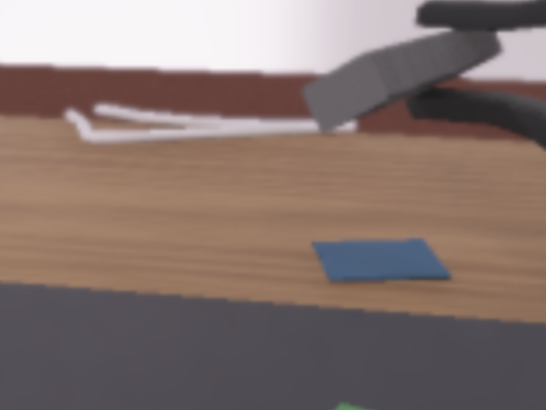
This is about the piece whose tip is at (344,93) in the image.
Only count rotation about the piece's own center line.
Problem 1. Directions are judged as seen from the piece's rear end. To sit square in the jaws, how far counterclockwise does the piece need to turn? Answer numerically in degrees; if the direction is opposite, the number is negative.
+31
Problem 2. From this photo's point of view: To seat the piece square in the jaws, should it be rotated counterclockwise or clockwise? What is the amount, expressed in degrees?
31° clockwise
